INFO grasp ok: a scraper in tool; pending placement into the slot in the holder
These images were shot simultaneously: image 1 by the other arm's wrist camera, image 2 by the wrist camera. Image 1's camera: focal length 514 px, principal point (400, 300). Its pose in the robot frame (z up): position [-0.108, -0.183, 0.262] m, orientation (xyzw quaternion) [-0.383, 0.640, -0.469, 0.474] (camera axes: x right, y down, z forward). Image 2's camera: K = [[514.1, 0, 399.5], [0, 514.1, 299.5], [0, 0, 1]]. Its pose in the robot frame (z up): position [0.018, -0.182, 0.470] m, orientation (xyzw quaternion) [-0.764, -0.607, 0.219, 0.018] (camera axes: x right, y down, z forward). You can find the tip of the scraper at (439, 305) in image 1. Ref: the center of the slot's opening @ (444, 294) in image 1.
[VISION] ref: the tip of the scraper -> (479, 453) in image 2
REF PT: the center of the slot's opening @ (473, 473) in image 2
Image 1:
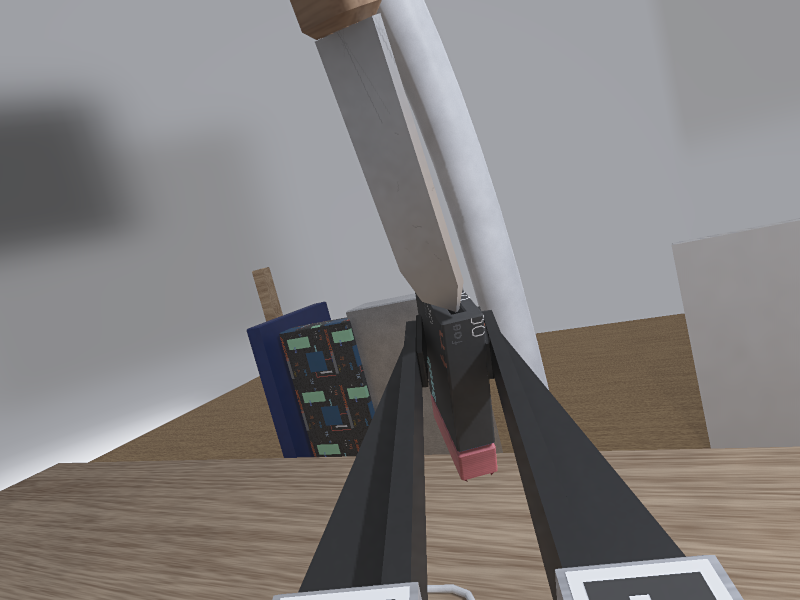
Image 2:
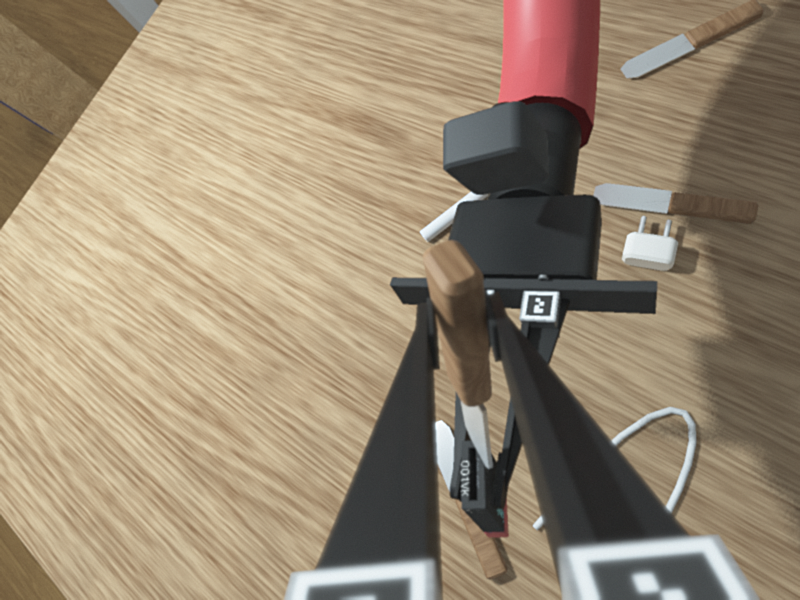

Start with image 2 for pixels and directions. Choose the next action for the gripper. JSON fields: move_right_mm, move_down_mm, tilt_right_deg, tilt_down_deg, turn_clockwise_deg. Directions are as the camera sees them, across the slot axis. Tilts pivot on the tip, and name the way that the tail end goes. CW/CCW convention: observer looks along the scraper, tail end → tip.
{"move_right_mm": -3.9, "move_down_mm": 7.7, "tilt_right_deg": -10, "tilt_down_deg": 0, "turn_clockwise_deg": 27}
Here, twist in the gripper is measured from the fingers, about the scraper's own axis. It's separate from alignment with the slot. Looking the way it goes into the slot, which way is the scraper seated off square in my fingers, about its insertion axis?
Counterclockwise
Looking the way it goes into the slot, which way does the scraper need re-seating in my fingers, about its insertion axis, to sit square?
Clockwise
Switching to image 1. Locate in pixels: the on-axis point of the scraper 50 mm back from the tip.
(364, 85)
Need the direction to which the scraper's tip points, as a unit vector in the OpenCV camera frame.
[0.32, 0.84, 0.44]
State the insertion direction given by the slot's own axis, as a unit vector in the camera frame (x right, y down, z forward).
[0.15, 0.89, 0.42]
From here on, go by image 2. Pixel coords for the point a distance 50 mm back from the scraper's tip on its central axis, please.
(471, 399)
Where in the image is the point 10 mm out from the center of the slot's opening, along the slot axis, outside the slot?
(466, 465)
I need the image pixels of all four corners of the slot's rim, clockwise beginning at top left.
(468, 448), (476, 447), (477, 500), (469, 500)
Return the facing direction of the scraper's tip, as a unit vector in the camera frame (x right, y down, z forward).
[0.18, 0.60, 0.78]
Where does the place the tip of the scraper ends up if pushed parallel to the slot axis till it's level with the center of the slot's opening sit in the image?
(480, 454)
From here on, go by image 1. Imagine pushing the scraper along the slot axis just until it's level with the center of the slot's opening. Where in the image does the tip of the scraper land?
(440, 310)
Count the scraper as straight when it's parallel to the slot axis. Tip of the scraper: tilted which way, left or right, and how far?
10° to the right
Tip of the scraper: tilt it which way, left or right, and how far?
10° to the left
